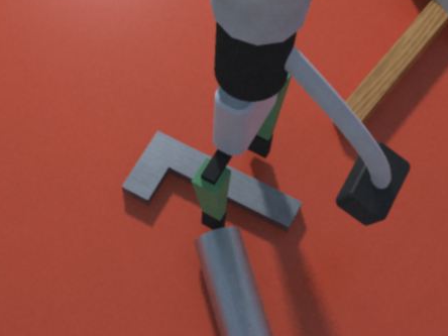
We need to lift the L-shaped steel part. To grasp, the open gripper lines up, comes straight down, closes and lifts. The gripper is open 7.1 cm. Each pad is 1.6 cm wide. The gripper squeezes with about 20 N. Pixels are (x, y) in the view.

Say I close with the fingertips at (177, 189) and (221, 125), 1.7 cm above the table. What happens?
The fingers miss it, and close on air.
